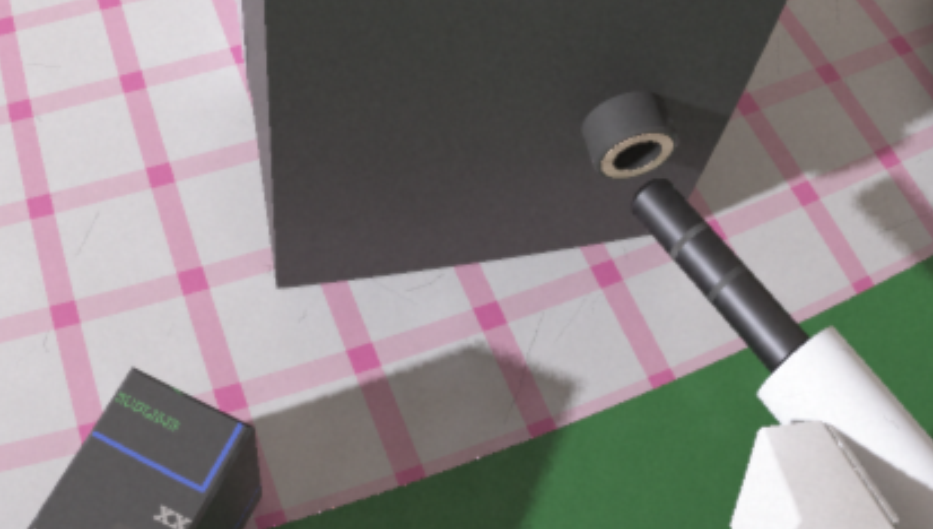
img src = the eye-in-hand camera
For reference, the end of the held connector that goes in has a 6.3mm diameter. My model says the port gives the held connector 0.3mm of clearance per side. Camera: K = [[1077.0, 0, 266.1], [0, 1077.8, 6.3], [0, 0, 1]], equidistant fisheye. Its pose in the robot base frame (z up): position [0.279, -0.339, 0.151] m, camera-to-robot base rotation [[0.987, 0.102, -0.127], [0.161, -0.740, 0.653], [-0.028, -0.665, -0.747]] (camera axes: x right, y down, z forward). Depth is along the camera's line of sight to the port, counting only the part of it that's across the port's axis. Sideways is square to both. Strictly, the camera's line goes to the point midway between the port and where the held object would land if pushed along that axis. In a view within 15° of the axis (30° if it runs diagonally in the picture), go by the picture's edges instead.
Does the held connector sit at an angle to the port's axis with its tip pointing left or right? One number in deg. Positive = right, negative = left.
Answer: -20.7

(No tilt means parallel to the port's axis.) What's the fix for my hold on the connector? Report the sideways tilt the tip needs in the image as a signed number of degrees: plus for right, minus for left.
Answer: 20.7°

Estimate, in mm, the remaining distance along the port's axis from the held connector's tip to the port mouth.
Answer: 5 mm

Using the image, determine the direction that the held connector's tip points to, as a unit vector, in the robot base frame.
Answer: [-0.59, 0.80, -0.08]

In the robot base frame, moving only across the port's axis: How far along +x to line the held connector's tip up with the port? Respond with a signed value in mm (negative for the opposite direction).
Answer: 1

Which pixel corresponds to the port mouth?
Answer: [637, 155]

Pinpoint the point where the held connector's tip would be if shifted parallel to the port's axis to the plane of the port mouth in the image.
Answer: [633, 157]

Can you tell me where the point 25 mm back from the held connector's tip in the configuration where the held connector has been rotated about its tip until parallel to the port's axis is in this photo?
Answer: [704, 365]

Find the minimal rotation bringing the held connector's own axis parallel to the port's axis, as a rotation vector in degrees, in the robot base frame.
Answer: [4, 1, -21]

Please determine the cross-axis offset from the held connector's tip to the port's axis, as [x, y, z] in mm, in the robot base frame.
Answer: [0.5, 0.1, 0.3]

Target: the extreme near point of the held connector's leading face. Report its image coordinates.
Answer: [643, 184]

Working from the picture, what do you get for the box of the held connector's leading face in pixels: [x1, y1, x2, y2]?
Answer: [632, 178, 658, 203]

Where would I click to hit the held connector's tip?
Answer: [645, 191]

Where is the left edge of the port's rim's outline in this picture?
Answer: [612, 165]

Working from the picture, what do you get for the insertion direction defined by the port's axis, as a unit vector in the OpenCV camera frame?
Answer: [-0.11, -0.74, 0.66]
